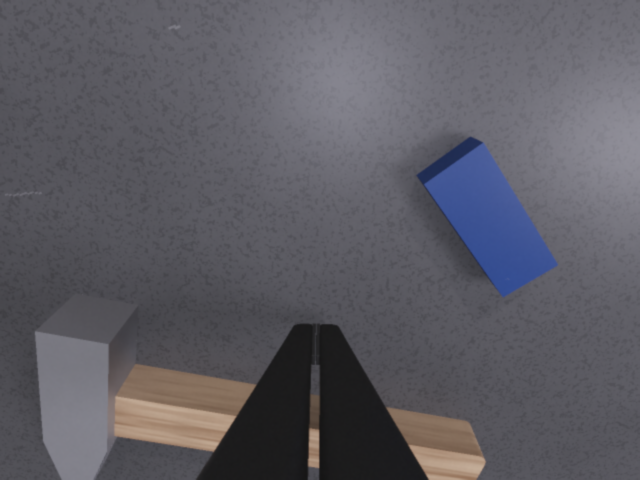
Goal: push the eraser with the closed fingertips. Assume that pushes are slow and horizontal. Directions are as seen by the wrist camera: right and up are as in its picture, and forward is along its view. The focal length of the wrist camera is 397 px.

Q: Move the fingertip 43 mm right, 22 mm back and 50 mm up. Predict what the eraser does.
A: It slides, and turns clockwise by about 25° (seen from above).
